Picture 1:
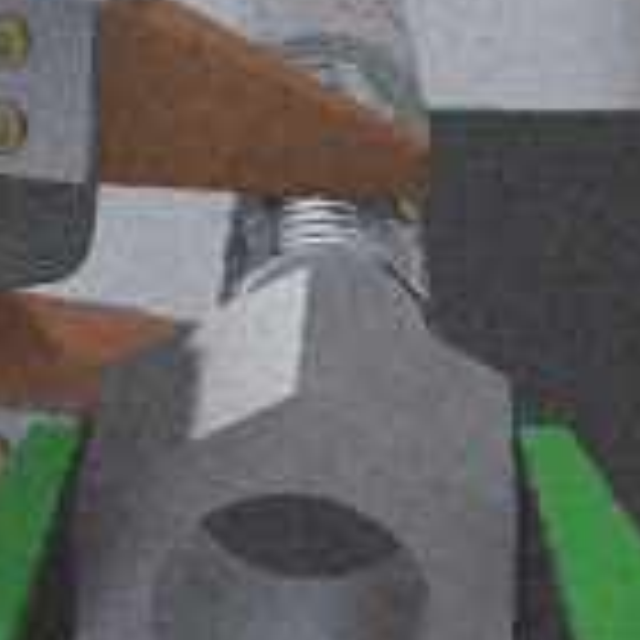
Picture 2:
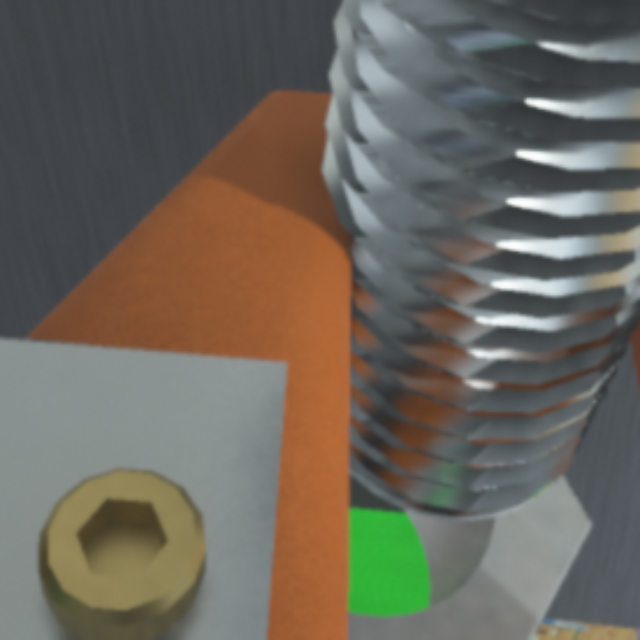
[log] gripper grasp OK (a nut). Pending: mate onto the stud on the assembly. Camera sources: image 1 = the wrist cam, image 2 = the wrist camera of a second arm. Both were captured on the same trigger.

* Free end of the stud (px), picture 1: (326, 354)
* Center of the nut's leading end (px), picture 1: (307, 468)
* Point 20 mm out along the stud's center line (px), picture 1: (328, 464)
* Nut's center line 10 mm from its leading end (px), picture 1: (298, 552)
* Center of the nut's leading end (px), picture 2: (365, 474)
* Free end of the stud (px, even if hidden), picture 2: (444, 387)
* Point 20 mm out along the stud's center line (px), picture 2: (411, 507)
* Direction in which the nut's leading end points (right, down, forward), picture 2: [0.22, -0.71, -0.67]
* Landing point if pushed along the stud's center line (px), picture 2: (380, 400)
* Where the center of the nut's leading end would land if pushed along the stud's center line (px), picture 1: (307, 403)

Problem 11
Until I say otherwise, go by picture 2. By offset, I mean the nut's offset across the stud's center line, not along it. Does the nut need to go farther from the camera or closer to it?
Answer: Farther from the camera, by 2.3 mm.

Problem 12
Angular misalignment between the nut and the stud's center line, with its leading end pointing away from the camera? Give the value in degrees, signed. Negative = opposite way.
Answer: +5

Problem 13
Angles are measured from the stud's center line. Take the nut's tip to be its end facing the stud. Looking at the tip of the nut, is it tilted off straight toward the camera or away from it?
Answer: Away

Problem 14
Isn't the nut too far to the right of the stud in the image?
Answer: No

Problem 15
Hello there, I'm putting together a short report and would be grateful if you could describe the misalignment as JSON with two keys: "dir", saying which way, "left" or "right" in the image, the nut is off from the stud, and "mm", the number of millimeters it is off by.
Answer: {"dir": "left", "mm": 4.1}

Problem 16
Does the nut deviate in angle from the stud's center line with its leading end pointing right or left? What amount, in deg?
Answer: Right, 9°

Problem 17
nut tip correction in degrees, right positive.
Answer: -9

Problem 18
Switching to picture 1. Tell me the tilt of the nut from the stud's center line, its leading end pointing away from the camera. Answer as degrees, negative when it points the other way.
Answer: -10

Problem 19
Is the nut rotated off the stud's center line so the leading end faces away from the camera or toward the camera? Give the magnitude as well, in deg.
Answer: Toward, 10°
